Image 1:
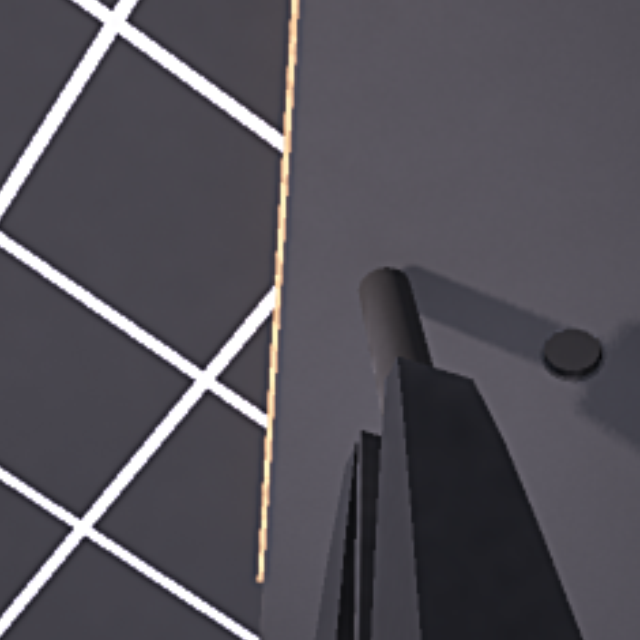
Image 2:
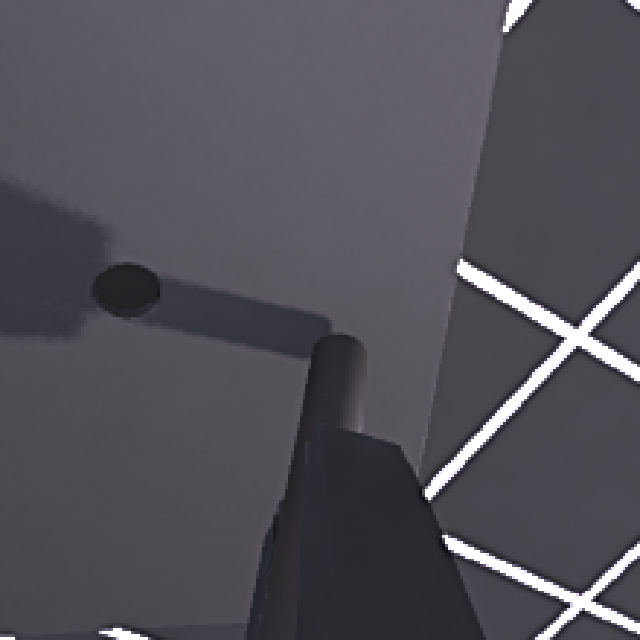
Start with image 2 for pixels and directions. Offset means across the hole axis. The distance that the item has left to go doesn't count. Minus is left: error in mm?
20.5 mm
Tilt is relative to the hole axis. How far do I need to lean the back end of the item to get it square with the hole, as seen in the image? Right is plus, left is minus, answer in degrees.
15°
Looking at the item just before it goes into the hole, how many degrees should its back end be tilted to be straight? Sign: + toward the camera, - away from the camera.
-7°
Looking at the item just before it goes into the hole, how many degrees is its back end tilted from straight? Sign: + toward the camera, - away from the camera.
+7°
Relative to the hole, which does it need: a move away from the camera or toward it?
toward
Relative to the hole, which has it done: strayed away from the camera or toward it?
away
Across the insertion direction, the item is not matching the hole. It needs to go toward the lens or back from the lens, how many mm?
Toward the lens, 10.1 mm.
